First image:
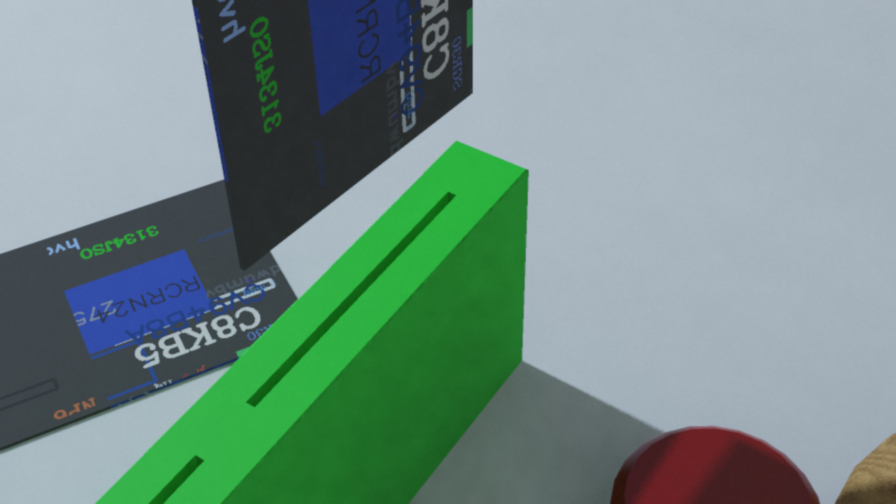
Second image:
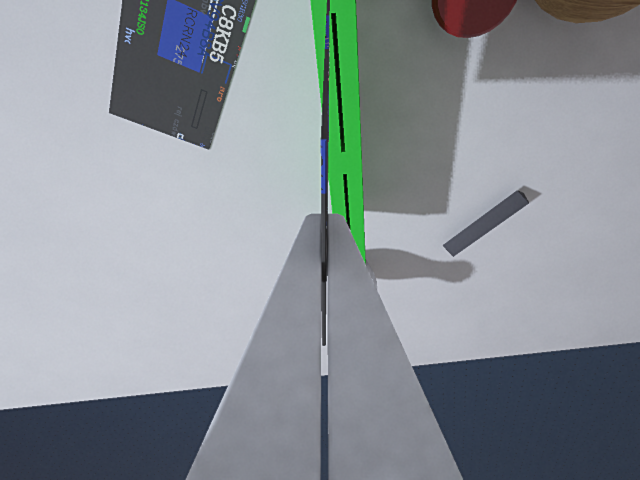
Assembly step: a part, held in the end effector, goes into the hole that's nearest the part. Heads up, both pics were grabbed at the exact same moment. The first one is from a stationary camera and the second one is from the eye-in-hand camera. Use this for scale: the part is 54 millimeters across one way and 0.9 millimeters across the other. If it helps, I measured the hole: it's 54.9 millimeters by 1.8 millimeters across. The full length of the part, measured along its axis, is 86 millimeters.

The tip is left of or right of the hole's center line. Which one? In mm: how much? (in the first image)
right, 2.7 mm
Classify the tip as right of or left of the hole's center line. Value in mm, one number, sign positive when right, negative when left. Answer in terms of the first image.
2.7
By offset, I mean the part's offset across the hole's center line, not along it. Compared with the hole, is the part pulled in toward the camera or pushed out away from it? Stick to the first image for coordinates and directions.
Pushed out
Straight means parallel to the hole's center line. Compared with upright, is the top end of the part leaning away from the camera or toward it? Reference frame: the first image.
away
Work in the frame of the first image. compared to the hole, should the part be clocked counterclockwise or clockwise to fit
counterclockwise
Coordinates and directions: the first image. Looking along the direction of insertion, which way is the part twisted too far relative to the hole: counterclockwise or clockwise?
clockwise
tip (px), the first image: [365, 175]
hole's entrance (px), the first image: [359, 290]
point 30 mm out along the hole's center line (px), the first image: [344, 148]
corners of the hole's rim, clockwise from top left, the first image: [446, 193], [454, 197], [257, 404], [248, 399]
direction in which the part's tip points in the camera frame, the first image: [0.02, 0.73, 0.69]
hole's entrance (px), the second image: [338, 90]
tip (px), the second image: [327, 87]
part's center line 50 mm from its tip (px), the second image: [326, 165]
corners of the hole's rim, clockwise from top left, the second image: [330, 15], [336, 14], [345, 150], [341, 151]
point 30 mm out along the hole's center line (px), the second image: [341, 128]
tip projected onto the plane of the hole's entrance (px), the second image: [327, 68]
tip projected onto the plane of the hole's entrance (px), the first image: [372, 250]
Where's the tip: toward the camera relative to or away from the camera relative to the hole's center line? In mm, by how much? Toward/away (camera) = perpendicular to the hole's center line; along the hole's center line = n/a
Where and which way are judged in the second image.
toward, 8.5 mm
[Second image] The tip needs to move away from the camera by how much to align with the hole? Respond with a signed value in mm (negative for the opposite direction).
8.5
